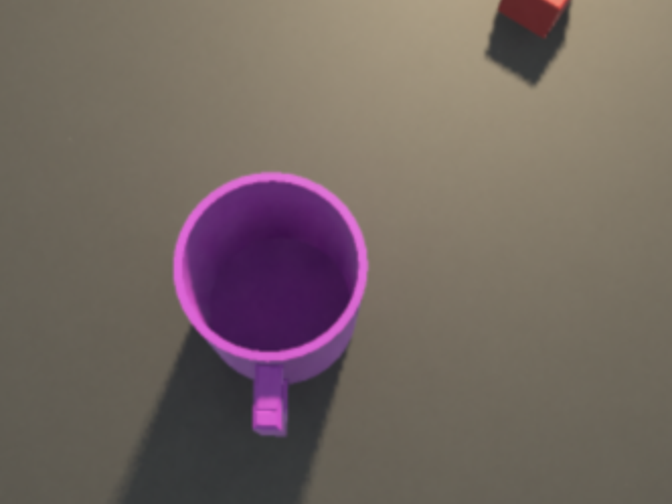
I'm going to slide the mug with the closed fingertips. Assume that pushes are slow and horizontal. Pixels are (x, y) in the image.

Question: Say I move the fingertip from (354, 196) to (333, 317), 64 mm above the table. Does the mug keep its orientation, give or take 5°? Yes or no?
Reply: No
